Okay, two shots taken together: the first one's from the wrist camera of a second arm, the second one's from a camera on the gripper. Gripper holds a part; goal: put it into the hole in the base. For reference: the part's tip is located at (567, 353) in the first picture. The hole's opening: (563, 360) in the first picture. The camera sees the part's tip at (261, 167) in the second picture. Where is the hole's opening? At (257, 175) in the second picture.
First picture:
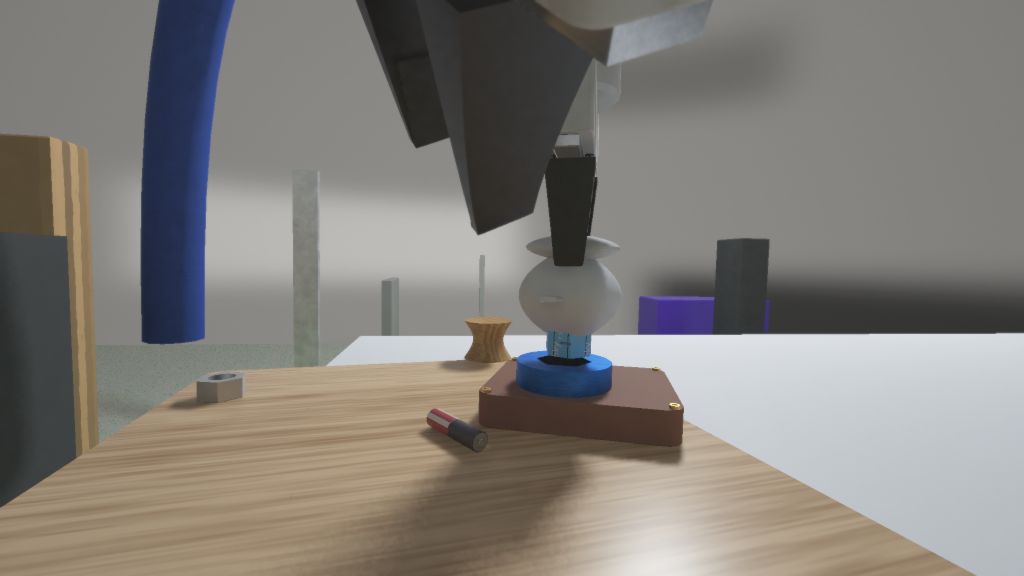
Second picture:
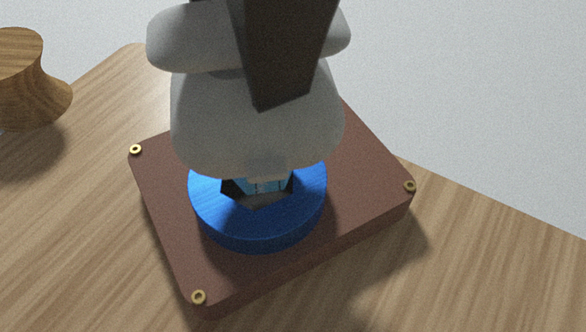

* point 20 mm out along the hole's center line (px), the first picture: (564, 328)
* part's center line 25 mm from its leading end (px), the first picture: (569, 314)
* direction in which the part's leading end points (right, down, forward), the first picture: [-0.03, 1.00, 0.07]
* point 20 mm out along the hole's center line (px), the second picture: (253, 146)
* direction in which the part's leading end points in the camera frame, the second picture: [-0.01, 0.59, 0.81]
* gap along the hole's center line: 4.4 mm
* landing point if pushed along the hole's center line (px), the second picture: (261, 173)
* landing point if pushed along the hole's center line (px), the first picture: (567, 360)
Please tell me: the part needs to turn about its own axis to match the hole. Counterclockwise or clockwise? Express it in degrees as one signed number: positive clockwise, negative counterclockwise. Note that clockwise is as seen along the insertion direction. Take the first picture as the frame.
-19
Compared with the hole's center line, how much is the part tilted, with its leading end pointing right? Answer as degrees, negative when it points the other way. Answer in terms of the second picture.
-1
